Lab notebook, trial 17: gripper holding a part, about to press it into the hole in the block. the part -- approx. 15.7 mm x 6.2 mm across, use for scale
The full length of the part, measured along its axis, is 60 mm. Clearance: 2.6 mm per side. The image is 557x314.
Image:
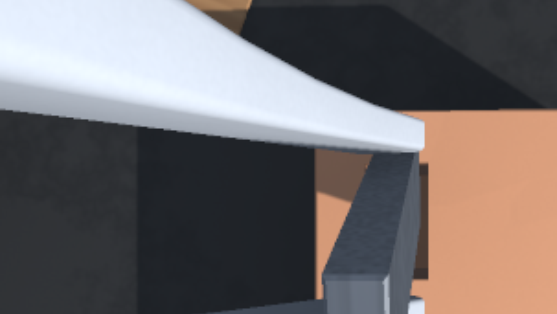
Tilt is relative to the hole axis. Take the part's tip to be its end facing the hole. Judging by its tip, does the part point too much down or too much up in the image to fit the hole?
up

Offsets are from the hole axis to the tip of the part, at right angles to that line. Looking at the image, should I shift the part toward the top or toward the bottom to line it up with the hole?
Shift it toward the bottom of the image.

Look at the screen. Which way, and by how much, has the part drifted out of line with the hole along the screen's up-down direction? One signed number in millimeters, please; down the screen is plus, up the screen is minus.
-7.3 mm

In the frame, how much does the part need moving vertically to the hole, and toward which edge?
7.3 mm, toward the bottom edge

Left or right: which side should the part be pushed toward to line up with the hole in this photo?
left

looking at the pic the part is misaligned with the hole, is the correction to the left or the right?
to the left

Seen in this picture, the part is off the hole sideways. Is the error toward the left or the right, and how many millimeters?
Toward the right, 1.4 mm
